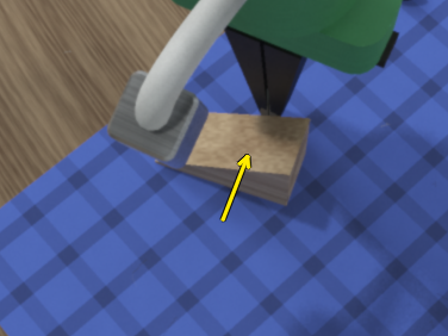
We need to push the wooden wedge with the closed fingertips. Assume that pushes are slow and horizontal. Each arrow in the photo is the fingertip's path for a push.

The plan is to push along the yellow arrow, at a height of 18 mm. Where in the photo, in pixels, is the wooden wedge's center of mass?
[249, 153]

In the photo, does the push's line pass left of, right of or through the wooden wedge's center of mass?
Through it

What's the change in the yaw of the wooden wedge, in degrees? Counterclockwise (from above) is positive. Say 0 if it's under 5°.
0
